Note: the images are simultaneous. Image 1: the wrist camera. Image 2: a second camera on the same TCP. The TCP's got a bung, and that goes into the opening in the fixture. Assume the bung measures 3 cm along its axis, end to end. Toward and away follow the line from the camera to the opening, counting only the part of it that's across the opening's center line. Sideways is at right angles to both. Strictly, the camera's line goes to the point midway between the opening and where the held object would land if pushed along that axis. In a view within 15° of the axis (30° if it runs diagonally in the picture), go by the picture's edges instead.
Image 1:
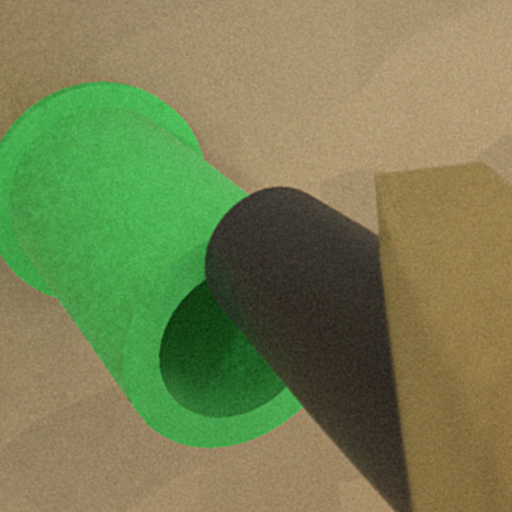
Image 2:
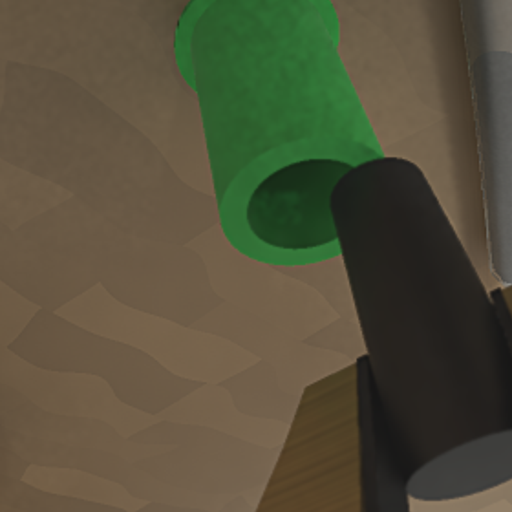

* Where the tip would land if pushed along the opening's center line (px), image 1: (268, 253)
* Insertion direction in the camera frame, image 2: [-0.23, -0.80, 0.55]
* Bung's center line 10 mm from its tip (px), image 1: (340, 315)
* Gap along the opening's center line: 0 mm
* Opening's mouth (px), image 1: (239, 342)
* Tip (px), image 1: (269, 254)
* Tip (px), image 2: (378, 195)
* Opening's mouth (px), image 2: (309, 206)

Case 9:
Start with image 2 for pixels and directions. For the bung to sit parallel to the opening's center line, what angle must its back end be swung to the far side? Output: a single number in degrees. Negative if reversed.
0
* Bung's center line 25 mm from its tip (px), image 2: (461, 412)
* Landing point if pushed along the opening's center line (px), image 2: (377, 193)
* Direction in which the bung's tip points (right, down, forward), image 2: [-0.23, -0.80, 0.55]
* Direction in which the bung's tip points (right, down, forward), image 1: [-0.44, -0.44, 0.78]

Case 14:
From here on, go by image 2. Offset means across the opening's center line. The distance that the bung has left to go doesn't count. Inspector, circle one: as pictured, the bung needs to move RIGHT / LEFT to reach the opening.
Left

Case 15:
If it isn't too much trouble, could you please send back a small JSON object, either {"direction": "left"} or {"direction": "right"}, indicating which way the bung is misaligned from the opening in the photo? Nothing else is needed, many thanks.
{"direction": "right"}
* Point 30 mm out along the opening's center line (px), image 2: (395, 488)
